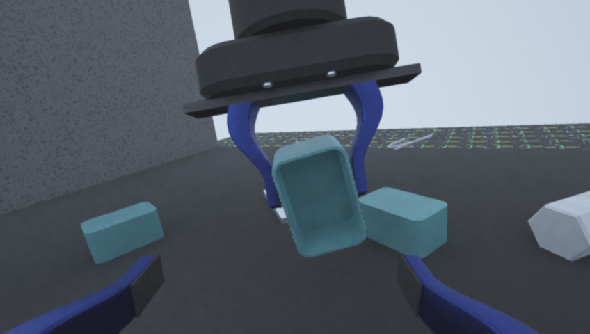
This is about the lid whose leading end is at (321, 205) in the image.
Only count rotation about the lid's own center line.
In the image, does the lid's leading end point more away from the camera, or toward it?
toward
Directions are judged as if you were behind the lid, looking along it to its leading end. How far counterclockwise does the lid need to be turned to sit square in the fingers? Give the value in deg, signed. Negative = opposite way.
7
